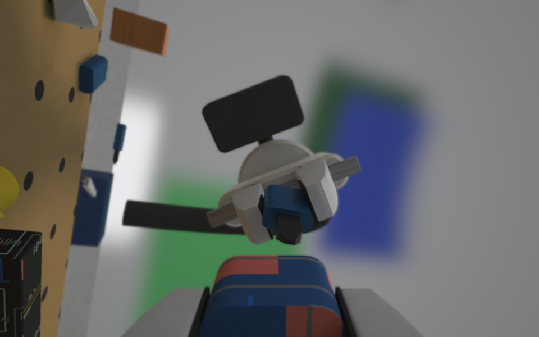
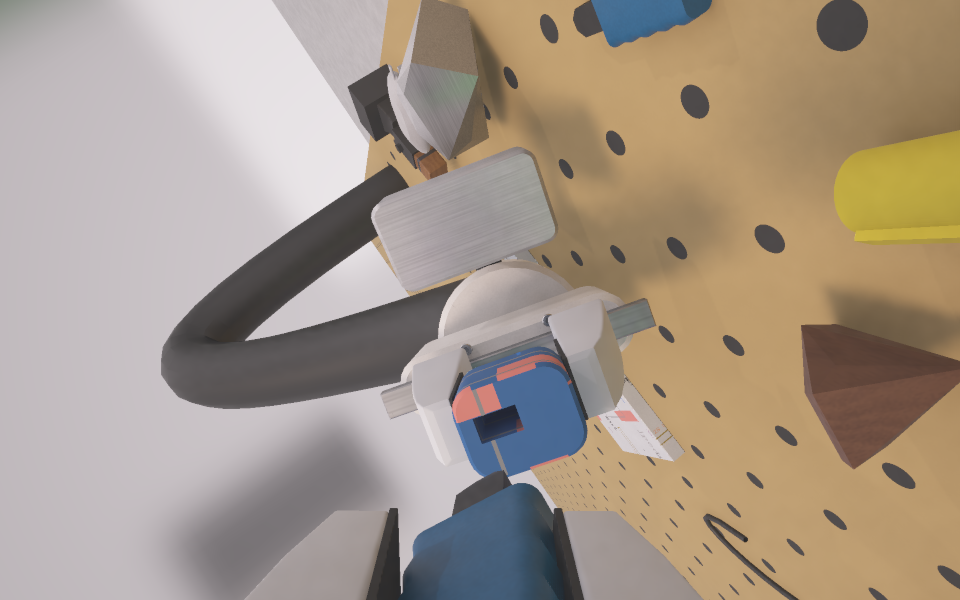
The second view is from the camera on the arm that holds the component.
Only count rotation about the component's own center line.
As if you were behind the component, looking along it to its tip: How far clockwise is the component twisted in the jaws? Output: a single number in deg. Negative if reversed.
-30

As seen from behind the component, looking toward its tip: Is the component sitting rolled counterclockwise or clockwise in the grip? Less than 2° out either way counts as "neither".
counterclockwise

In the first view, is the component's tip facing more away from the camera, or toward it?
toward
